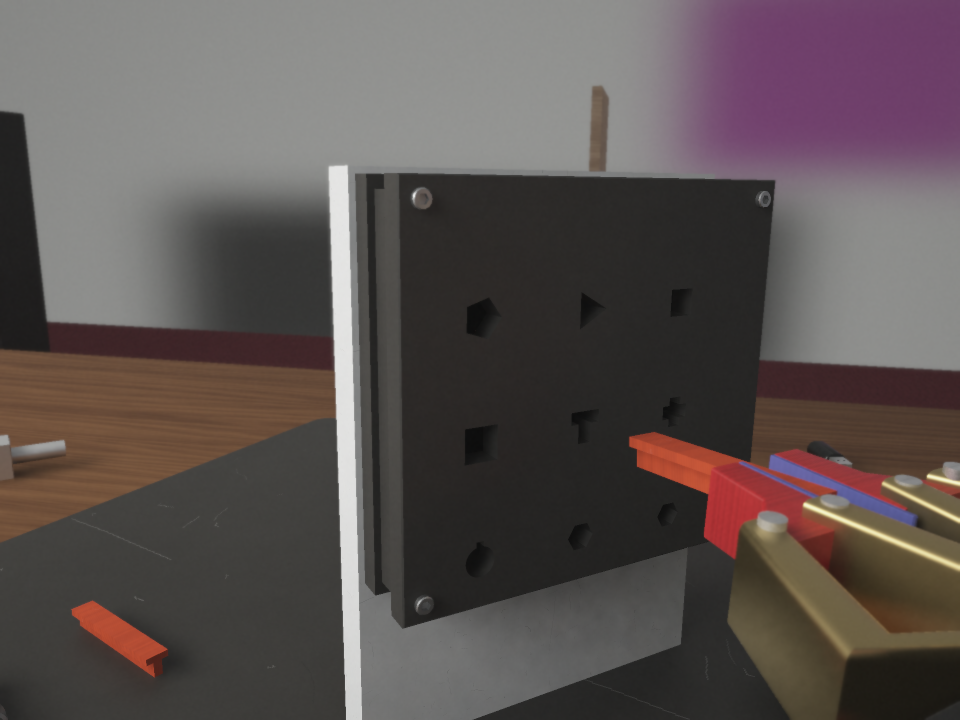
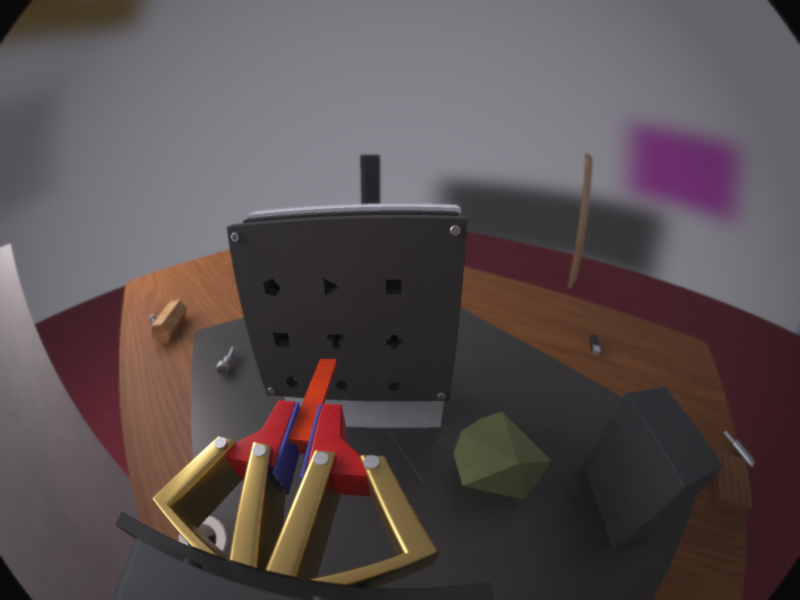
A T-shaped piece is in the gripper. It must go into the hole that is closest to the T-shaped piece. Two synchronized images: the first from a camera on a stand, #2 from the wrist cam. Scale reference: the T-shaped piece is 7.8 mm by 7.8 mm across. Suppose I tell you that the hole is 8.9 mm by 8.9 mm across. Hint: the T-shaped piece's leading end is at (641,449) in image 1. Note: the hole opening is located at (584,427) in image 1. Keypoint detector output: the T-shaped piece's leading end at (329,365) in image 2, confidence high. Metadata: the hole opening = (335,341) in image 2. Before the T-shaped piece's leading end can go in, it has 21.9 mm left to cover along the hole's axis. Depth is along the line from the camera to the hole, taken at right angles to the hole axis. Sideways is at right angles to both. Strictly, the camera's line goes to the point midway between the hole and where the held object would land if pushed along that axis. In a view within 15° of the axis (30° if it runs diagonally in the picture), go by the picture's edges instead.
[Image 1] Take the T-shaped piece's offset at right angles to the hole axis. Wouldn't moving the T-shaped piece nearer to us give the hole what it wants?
Yes
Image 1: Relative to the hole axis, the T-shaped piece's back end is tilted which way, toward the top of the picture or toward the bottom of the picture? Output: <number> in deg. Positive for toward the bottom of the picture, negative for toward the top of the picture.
-3
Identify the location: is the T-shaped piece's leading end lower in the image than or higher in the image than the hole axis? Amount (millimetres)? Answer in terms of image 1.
0.6 mm higher
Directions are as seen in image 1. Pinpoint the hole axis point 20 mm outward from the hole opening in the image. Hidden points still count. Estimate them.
(633,448)
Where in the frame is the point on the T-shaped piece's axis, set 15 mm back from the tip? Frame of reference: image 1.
(685,465)
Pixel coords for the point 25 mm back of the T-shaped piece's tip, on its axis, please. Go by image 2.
(317,399)
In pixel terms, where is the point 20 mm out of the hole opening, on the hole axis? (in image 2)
(328,363)
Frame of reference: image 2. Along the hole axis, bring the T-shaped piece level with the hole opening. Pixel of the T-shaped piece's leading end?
(337,341)
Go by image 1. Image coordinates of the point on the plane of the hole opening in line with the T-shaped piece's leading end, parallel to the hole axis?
(587,425)
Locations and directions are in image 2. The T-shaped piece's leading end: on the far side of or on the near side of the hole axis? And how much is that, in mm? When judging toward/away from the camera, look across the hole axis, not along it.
0.5 mm to the near side
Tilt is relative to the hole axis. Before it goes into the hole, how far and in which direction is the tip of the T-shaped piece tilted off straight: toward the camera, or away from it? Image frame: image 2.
3° away from the camera
